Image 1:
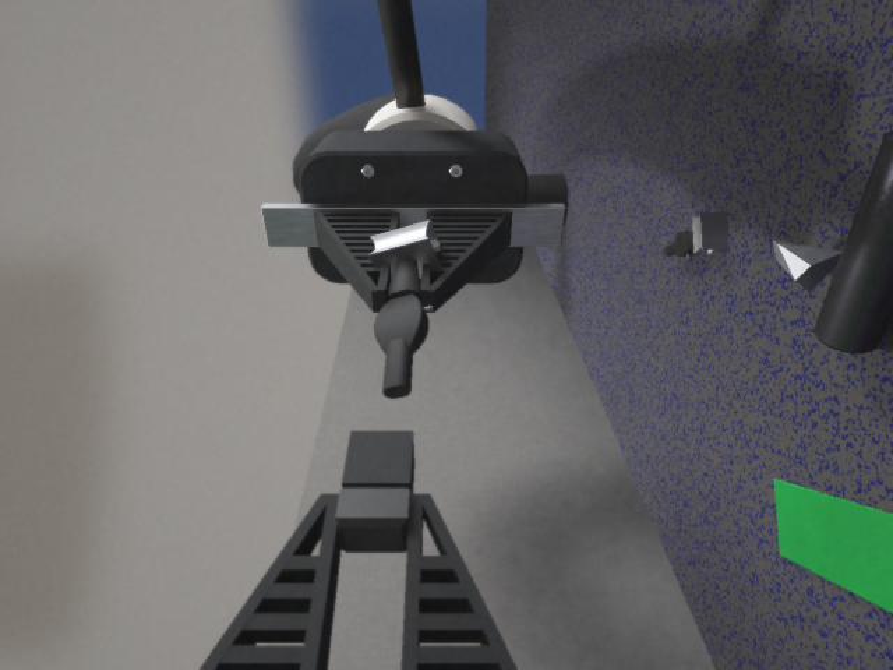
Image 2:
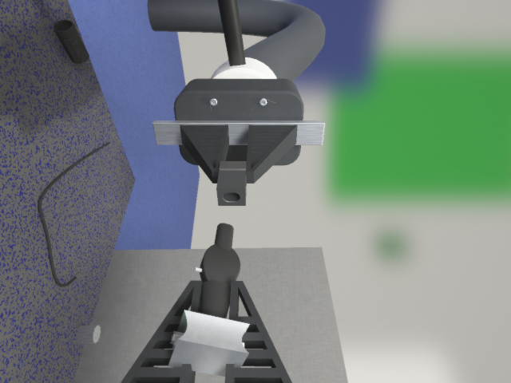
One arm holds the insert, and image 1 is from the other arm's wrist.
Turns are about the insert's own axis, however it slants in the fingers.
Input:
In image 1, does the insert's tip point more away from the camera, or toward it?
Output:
toward

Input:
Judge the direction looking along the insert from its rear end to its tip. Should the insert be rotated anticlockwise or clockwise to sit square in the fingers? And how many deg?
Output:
anticlockwise, 19 deg

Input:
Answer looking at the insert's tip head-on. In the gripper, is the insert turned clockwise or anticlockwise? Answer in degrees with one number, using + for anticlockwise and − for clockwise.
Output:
19
